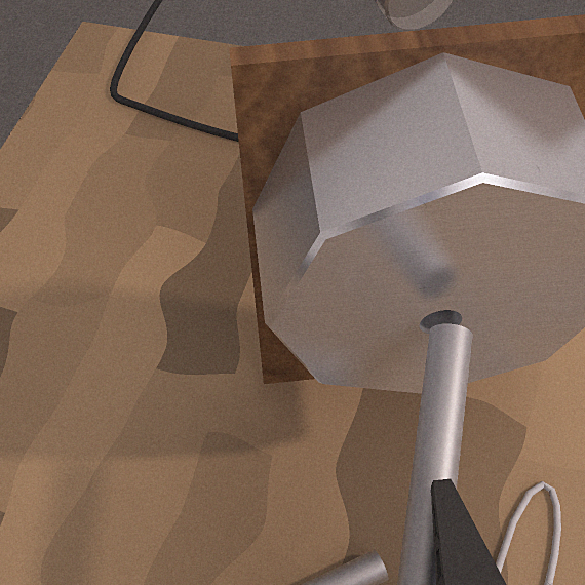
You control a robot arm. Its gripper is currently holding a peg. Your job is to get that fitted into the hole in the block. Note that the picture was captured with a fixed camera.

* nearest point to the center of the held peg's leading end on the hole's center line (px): [447, 347]
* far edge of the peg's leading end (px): [453, 342]
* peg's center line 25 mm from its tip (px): [442, 405]
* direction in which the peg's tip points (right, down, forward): [0.19, -0.89, 0.40]
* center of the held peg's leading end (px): [451, 333]
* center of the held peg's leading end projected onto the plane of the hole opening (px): [444, 307]
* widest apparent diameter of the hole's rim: 43 px
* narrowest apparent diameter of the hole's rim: 22 px

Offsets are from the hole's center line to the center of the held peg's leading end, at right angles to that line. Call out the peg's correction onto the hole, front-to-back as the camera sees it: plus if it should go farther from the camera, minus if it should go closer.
+8.5 mm

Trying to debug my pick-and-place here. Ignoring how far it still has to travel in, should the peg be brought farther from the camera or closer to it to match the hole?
Farther
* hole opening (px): [440, 322]

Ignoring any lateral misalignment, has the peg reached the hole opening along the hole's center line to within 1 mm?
no

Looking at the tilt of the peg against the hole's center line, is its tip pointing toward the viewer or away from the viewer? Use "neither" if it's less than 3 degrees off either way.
toward
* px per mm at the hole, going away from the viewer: 1.5

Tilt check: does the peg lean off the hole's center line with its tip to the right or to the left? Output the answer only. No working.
right
